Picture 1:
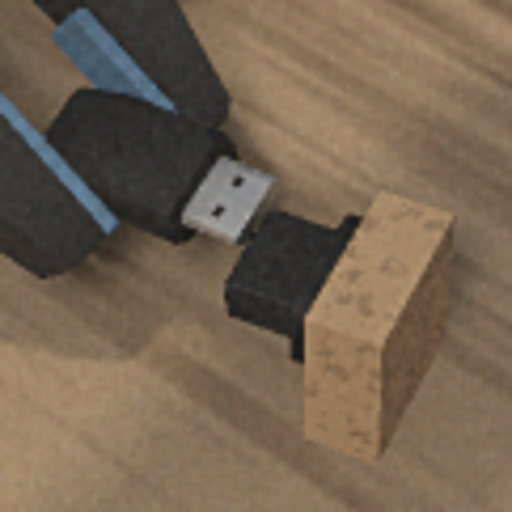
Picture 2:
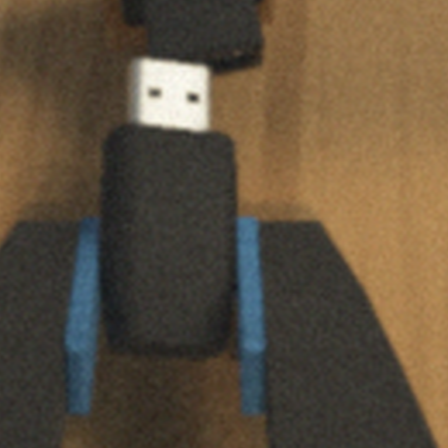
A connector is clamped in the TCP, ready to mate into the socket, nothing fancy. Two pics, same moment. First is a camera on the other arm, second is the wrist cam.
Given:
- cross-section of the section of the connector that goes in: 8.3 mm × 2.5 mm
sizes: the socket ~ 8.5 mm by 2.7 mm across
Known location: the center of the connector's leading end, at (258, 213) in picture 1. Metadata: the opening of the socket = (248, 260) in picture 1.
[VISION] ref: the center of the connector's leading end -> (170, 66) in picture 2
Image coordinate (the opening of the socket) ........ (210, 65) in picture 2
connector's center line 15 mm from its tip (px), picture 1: (143, 164)
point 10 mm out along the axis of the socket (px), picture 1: (159, 229)
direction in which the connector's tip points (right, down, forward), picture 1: [0.83, 0.31, -0.47]
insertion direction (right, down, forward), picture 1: [0.92, 0.29, -0.26]
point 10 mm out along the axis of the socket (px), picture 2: (230, 159)
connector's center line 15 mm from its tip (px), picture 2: (168, 225)
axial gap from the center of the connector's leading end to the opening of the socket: 0.8 mm
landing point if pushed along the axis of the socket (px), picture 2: (168, 59)
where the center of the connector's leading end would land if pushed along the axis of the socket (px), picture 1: (265, 216)
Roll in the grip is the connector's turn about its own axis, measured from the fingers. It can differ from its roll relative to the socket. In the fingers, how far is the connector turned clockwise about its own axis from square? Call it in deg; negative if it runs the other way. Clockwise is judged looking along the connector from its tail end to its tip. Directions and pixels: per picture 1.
19
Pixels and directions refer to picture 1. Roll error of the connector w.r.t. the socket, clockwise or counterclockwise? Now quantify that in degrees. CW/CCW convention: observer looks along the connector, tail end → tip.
19 degrees clockwise
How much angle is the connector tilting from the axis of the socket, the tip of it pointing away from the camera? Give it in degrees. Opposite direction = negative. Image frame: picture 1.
-13
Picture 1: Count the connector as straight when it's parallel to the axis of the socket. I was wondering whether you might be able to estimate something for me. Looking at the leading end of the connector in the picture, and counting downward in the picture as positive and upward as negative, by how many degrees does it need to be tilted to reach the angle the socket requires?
-4°
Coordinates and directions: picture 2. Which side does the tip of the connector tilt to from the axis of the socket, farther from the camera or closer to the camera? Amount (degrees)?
7 degrees closer
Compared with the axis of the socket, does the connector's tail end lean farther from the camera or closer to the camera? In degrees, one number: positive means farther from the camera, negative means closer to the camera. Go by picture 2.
7
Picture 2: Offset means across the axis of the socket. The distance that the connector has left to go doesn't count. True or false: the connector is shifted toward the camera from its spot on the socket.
True
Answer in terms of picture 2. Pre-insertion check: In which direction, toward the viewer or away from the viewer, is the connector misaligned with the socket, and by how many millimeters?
Toward the viewer, 2.9 mm
